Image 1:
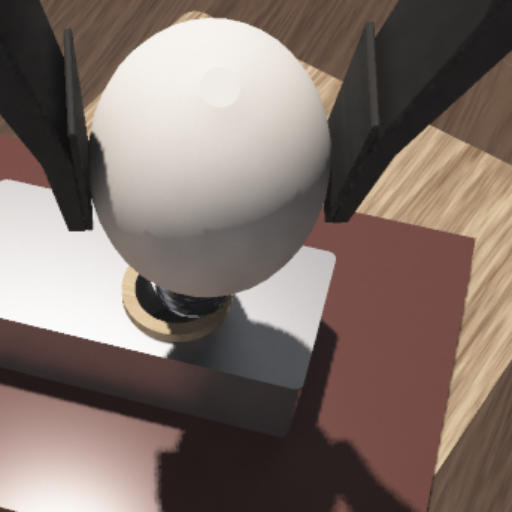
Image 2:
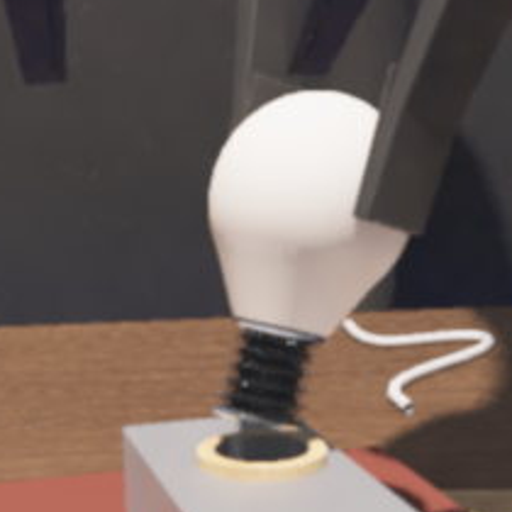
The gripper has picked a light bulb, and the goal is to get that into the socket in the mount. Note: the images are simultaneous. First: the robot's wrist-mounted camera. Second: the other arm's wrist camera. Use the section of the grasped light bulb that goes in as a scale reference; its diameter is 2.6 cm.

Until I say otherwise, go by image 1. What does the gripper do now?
Tilt the light bulb's back end 2 degrees left and 17 degrees away from the camera, pivoting on its bottom. Shift the light bulb 5 mm left and 2 mm away from the camera. Then slide it straight in.
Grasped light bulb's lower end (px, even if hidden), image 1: [193, 278]
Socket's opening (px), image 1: [177, 287]
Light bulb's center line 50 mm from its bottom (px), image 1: [205, 188]
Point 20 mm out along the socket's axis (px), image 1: [177, 240]
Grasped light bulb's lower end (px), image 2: [257, 421]
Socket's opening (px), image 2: [261, 448]
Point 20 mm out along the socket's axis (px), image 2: [262, 375]
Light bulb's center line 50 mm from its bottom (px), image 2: [303, 234]
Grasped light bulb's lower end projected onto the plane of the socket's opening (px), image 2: [256, 443]
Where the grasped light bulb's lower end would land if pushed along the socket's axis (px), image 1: [192, 291]
